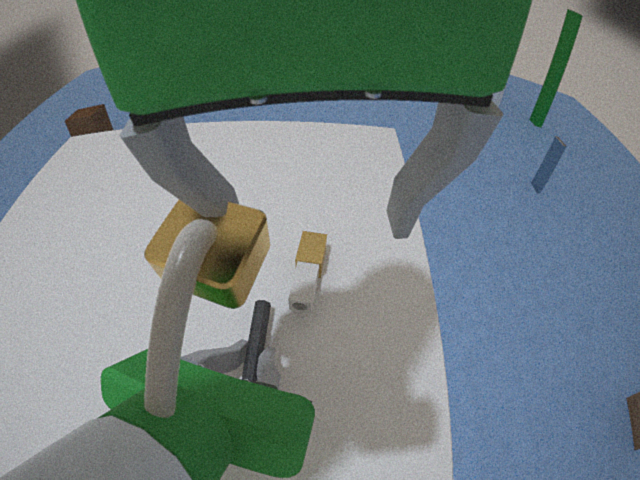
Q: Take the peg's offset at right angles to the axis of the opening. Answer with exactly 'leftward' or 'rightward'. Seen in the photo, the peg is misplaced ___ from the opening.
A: leftward
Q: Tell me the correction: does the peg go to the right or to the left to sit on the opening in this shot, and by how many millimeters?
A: To the right, 36.5 millimeters
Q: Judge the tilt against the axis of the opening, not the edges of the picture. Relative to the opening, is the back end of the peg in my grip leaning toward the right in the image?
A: Yes
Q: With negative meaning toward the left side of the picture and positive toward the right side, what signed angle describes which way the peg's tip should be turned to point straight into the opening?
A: +6°
